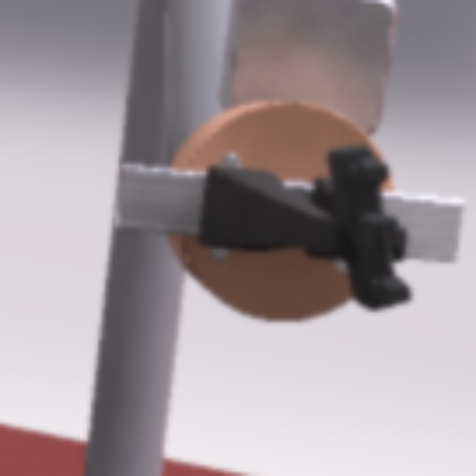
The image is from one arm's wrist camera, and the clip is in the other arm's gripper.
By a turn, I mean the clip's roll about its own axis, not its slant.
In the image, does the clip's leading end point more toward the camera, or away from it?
toward
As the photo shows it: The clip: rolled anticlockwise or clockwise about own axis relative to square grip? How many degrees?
18° anticlockwise
